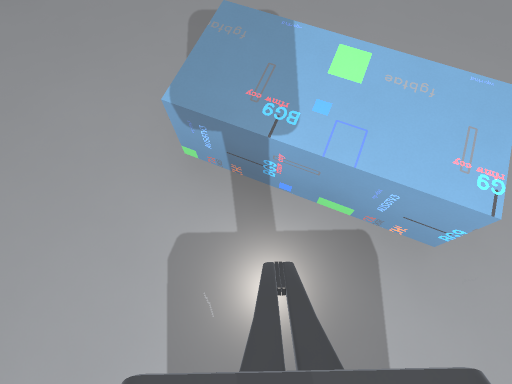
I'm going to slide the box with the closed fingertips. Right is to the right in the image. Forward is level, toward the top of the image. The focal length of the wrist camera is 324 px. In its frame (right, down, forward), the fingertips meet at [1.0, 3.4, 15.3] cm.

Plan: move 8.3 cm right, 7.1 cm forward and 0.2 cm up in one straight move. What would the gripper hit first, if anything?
The box

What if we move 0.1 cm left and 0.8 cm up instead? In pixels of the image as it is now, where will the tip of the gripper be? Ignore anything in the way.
[277, 262]

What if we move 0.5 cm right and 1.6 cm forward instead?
[288, 232]
